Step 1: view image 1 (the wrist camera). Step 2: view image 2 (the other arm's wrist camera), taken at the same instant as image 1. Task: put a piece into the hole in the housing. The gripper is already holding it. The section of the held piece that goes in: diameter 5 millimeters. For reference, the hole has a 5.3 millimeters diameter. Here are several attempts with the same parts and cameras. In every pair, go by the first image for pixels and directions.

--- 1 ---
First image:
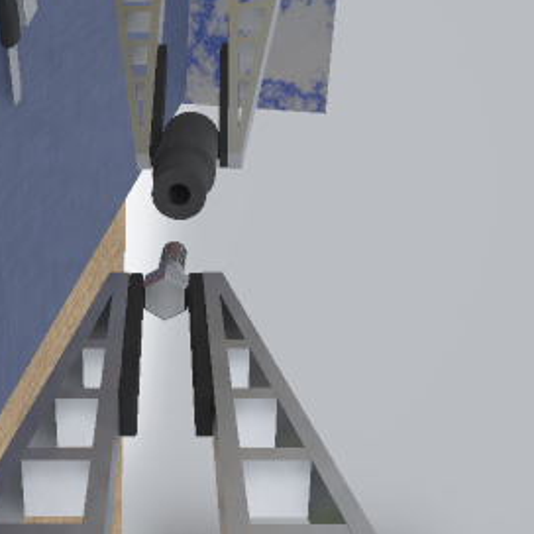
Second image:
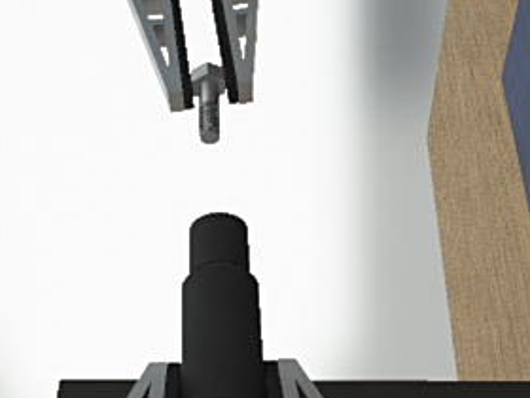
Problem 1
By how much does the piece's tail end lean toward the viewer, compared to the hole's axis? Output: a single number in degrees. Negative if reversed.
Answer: 2
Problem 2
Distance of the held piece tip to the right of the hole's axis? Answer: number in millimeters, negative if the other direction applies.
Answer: 1.6
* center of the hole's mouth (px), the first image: [178, 194]

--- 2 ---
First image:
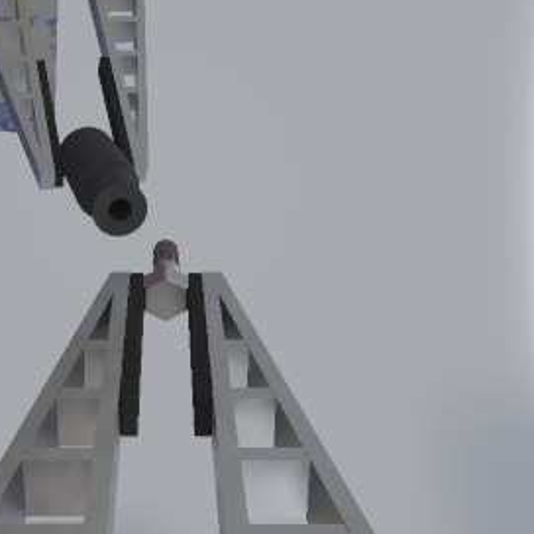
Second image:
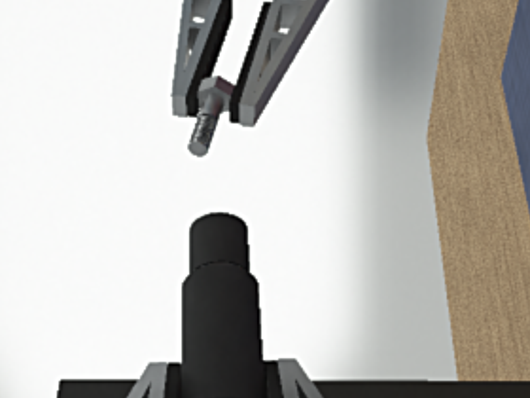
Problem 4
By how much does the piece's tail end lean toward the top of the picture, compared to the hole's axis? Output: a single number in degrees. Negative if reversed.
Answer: -1
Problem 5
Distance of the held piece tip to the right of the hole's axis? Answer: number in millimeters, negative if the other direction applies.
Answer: 4.2
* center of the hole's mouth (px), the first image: [120, 210]
